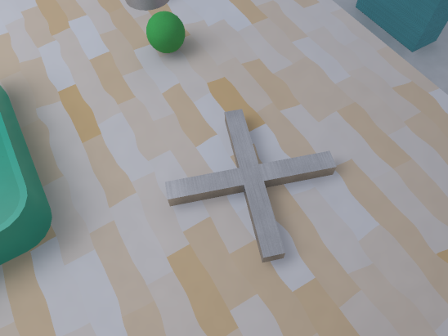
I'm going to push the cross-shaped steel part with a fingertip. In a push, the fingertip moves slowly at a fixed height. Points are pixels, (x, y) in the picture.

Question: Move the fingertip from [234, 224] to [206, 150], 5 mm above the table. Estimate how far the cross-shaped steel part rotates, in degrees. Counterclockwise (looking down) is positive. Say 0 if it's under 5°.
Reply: -34
